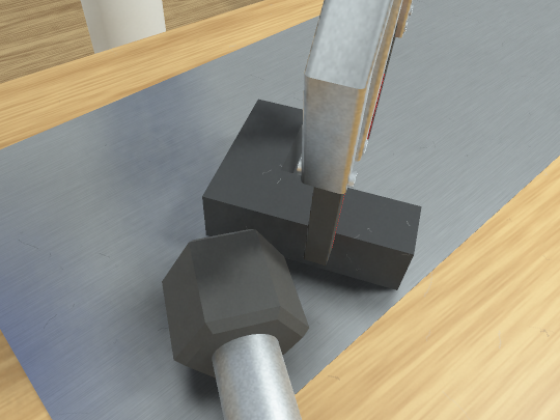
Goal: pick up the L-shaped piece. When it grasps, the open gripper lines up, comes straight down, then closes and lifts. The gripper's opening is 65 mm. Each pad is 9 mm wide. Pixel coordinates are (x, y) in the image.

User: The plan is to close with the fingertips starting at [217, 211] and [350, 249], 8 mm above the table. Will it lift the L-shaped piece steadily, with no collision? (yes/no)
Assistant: no
